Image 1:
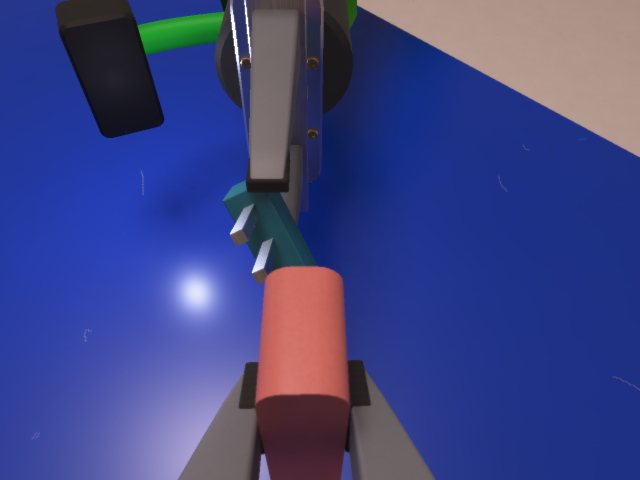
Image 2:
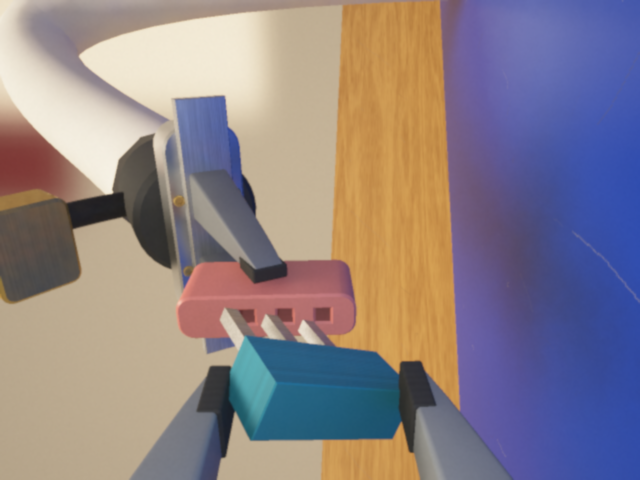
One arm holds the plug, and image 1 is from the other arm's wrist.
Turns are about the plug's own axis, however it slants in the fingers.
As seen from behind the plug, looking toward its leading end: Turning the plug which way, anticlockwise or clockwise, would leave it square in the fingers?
anticlockwise

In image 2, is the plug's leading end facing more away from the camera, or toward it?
away

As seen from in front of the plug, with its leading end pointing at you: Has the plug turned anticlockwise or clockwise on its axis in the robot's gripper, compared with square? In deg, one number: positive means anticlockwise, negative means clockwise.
26
